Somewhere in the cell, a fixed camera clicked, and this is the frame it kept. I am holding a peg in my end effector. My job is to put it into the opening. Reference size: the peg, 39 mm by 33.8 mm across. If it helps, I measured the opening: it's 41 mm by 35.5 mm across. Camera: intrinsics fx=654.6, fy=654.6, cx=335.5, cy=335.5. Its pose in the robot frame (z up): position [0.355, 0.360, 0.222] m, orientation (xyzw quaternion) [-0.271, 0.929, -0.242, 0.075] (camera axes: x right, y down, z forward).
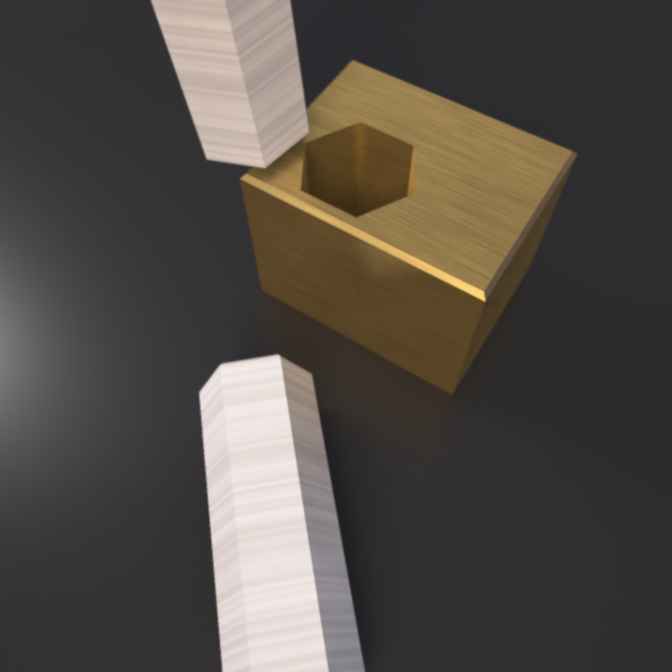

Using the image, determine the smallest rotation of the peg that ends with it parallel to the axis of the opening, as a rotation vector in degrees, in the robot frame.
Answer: [4, -2, 0]

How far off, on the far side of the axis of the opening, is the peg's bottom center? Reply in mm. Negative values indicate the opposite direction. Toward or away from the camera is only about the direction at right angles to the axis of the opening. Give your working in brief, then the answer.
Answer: Bottom at (252, 127), opening at (358, 167)
Gap along the axis ≈ 2.4 mm
Pushed straight in, it lands at (253, 132)
Its miss has a component of 40.9 px farther from the camera
Scale that way ≈ 2.25 px/mm
Offset = 40.9 / 2.25 = 18.2 mm
Answer: +18.2

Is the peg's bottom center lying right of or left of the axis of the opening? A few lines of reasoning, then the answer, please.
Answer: Bottom at (252, 127), opening at (358, 167)
Gap along the axis ≈ 2.4 mm
Pushed straight in, it lands at (253, 132)
Its miss has a component of 102.4 px left
Scale that way ≈ 3.08 px/mm
Offset = 102.4 / 3.08 = 33.2 mm
Answer: left

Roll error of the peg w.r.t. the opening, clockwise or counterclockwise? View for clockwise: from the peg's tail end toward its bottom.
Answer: counterclockwise

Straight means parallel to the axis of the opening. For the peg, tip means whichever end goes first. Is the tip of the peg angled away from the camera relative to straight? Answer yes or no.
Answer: yes

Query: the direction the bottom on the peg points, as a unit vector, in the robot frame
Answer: [-0.03, -0.07, -1.00]

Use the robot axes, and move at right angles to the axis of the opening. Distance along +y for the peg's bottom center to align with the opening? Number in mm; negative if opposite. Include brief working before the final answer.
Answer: Move right ≈ 33.3 mm, along [-0.80, -0.60, 0.00]
Move farther from the camera ≈ -18.2 mm, along [0.60, -0.80, 0.00]
y: 33.3 × -0.6 + -18.2 × -0.8 = -5.4 mm
Answer: -5.4

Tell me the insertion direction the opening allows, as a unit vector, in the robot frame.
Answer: [0.00, 0.00, -1.00]
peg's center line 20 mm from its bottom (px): (240, 78)
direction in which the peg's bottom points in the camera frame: [0.07, 0.45, 0.89]
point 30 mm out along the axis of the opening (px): (360, 90)
